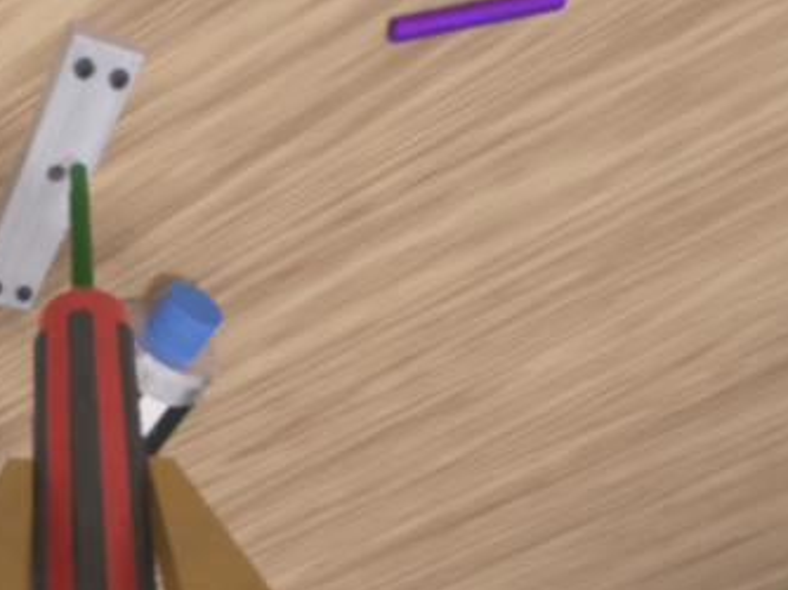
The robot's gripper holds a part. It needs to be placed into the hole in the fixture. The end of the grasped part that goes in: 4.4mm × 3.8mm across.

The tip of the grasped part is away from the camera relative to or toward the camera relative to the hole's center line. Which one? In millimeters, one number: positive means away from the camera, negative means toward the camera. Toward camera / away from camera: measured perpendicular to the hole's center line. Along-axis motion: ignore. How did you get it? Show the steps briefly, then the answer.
Tip at (77, 170), hole at (56, 174)
Gap along the axis ≈ 8.4 mm
Pushed straight in, it lands at (69, 147)
Its miss has a component of 20.3 px toward the camera
Scale that way ≈ 3.94 px/mm
Offset = 20.3 / 3.94 = 5.2 mm
Answer: -5.2
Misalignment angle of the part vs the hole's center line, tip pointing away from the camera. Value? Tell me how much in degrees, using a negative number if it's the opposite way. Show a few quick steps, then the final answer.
Tip at (77, 170)
50 mm back along its center line: (83, 312)
If it were straight, that would be at (137, 332)
The difference has a component of 32.2 px toward the camera
At about 4.0 px/mm, that's 32.2 / 4.0 = 8.0 mm
Its rear end leans asin(8.0 / 50) = 9° that way, so its tip points away from the camera
Answer: +9
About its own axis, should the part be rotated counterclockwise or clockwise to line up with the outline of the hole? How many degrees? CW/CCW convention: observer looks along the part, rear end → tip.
Unclear from this view: somewhere between 48° clockwise and 15° clockwise. I'd look again from closer, or from another side.
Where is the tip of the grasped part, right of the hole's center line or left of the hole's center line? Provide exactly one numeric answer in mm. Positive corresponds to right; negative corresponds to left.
+4.7
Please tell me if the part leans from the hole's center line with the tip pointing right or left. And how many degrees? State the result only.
9° right
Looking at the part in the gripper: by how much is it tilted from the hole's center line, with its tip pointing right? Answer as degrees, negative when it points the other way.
+9
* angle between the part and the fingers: 24°
